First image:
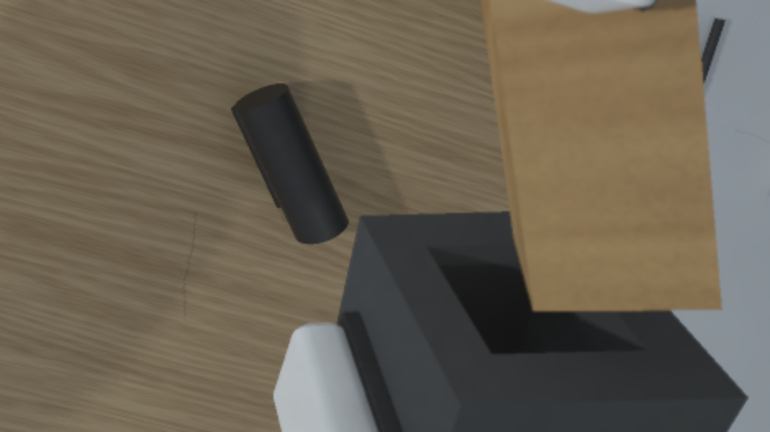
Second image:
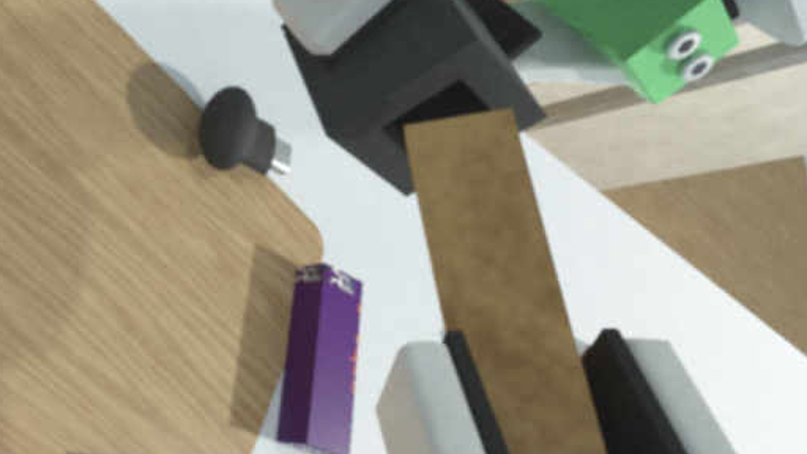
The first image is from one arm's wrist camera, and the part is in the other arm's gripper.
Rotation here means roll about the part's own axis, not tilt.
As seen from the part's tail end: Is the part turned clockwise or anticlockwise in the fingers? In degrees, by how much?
20° anticlockwise
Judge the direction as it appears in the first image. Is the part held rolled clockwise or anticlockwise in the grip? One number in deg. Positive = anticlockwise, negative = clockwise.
20
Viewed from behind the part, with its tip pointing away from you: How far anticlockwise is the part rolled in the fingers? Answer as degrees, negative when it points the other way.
20
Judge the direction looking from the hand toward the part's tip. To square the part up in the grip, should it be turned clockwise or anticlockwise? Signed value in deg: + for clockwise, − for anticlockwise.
20
